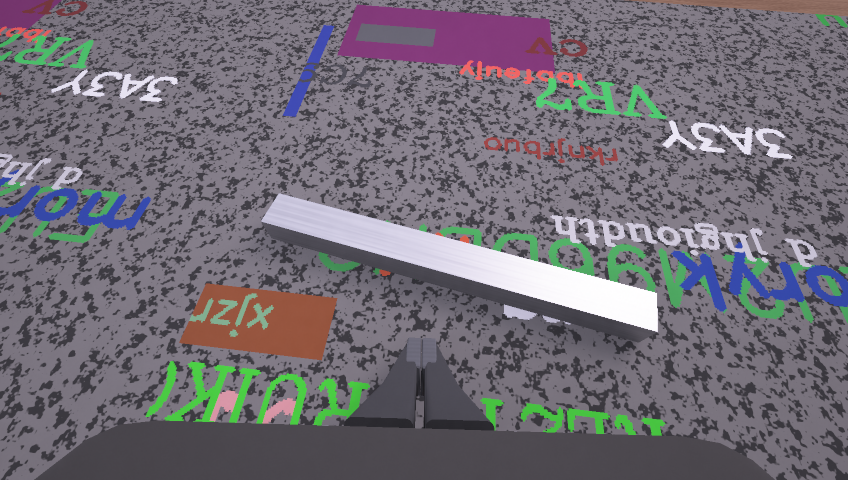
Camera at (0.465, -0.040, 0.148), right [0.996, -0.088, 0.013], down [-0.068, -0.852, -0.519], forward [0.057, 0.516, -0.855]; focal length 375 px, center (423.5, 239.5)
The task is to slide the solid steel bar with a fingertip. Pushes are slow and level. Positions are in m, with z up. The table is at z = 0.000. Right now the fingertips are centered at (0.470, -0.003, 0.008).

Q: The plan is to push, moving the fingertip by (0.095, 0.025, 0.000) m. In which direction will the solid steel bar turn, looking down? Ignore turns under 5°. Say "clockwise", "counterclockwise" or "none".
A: counterclockwise

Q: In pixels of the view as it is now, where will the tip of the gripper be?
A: (642, 272)

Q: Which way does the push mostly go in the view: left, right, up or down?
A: right

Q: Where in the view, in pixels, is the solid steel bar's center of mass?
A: (448, 263)

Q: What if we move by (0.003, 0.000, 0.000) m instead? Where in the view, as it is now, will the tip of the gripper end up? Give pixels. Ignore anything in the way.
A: (430, 349)

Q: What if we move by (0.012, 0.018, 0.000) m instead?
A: (448, 301)
